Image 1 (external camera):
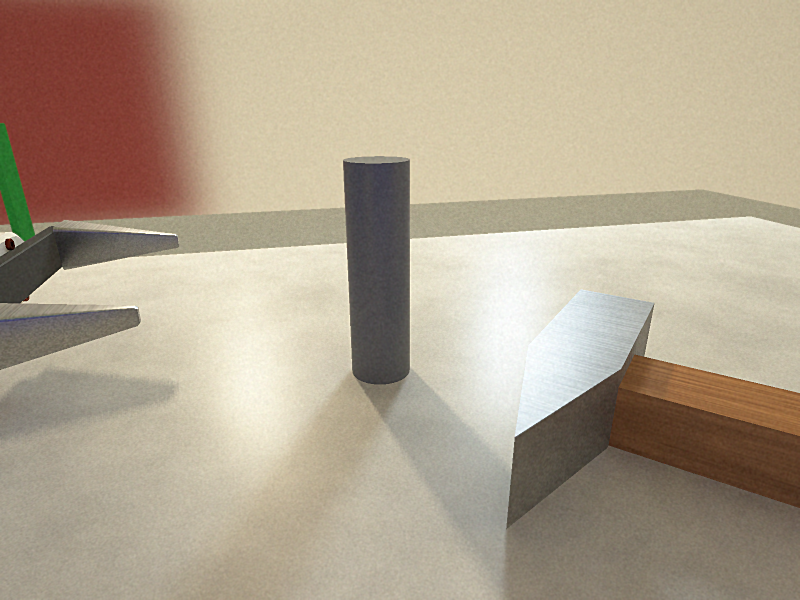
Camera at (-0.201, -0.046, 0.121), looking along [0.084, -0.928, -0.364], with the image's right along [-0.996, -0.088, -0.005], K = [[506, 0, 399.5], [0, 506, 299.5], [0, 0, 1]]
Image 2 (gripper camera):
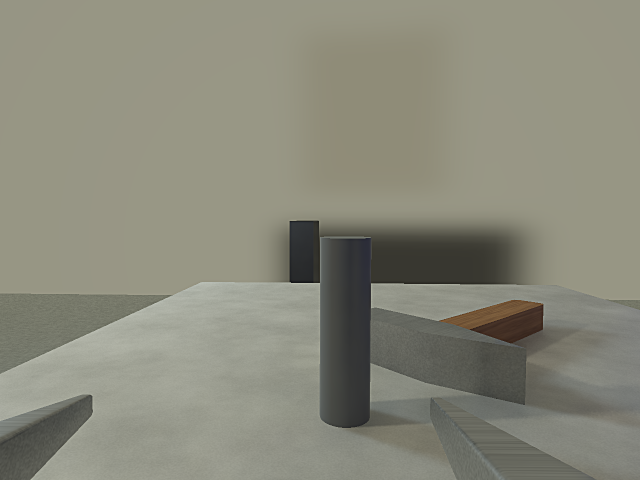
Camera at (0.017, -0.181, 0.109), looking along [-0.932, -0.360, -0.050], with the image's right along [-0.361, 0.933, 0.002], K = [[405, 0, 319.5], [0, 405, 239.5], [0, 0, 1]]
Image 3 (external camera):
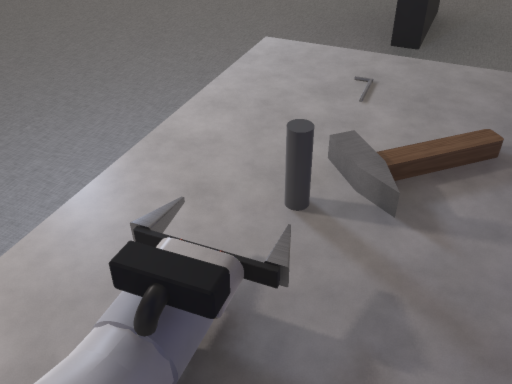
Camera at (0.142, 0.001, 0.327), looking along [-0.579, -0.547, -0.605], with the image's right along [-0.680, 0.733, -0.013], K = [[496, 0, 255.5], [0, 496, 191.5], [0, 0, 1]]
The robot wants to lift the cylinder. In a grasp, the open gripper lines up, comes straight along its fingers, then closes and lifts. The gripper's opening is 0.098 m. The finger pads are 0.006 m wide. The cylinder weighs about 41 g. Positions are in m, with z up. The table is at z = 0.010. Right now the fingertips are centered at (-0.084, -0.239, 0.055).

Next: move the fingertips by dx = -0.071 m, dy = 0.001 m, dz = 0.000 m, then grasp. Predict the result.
The fingers miss it, and close on air.
